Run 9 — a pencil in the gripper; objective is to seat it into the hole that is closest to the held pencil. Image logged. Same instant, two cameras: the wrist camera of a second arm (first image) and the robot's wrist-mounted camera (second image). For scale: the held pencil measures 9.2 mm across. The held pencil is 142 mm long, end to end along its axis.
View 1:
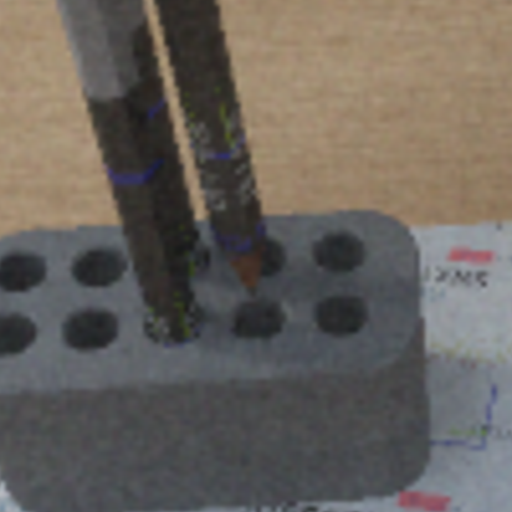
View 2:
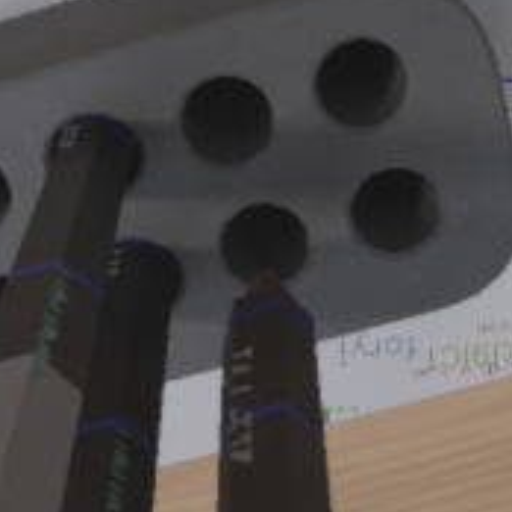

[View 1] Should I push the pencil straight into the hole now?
Yes. It's lined up and straight, so push it straight in.
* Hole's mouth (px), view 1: (258, 317)
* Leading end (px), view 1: (253, 295)
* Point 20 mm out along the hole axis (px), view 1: (243, 244)
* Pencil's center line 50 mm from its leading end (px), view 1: (206, 89)
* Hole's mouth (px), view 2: (265, 247)
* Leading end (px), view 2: (266, 269)
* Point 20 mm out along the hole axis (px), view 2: (269, 320)
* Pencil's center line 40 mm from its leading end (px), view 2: (271, 456)
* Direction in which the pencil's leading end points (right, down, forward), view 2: [-0.02, -0.41, 0.91]
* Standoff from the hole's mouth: 6 mm
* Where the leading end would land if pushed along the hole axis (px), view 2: (265, 247)
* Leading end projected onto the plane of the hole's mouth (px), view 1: (258, 317)

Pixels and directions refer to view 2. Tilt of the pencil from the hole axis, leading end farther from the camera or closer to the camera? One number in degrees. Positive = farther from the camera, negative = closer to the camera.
-1
